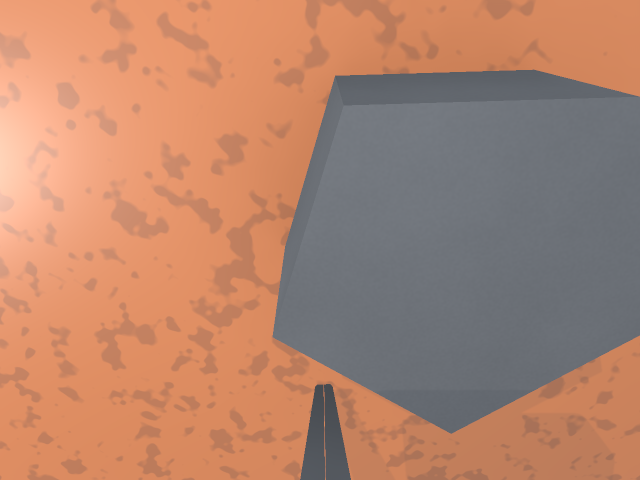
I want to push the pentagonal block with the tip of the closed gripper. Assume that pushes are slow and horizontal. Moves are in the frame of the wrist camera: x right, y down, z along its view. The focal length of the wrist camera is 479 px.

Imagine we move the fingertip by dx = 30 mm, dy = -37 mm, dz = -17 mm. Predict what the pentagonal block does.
It slides, and turns counterclockwise by about 15° (seen from above).

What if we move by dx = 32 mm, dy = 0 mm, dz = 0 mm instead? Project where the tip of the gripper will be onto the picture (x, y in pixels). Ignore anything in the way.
(423, 389)

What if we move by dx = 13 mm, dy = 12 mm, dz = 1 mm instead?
(363, 426)
